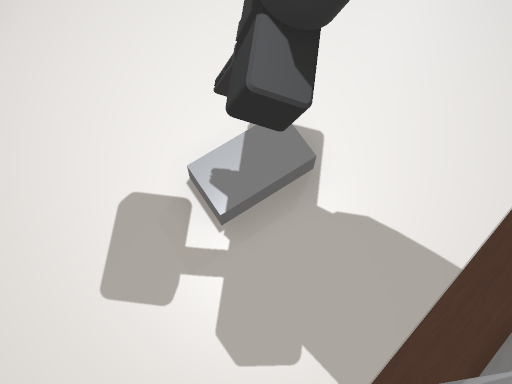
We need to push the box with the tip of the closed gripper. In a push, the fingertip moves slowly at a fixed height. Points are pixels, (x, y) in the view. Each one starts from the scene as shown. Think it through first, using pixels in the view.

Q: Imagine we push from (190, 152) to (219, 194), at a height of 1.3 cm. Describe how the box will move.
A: Center of mass: (251, 167)
Looking along the push, its line passes 4.5 cm right of the center of mass.
Pushing on the right turns it counterclockwise.
Answer: It slides, and turns counterclockwise by about 35° (seen from above).

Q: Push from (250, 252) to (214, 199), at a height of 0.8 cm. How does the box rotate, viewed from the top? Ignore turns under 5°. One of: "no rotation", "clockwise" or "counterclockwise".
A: Center of mass: (251, 167)
Looking along the push, its line passes 5.1 cm left of the center of mass.
Pushing on the left turns it clockwise.
Answer: clockwise

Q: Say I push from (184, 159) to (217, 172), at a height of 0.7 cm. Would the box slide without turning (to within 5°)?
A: Center of mass: (251, 167)
Looking along the push, its line passes 1.7 cm right of the center of mass.
Pushing on the right turns it counterclockwise.
Answer: No

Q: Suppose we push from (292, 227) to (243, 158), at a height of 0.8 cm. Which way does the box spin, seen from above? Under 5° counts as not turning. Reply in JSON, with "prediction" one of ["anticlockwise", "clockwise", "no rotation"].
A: Center of mass: (251, 167)
The line of the push goes through the center of mass.
That leaves almost no lever to turn it.
Answer: {"prediction": "no rotation"}

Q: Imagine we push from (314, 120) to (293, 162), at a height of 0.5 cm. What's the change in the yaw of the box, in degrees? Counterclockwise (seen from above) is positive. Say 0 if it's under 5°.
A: Center of mass: (251, 167)
Looking along the push, its line passes 3.7 cm left of the center of mass.
Pushing on the left turns it clockwise.
Answer: -13

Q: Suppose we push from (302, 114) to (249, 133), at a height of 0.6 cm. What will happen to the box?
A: Center of mass: (251, 167)
Looking along the push, its line passes 4.3 cm right of the center of mass.
Pushing on the right turns it counterclockwise.
Answer: It slides, and turns counterclockwise by about 25° (seen from above).
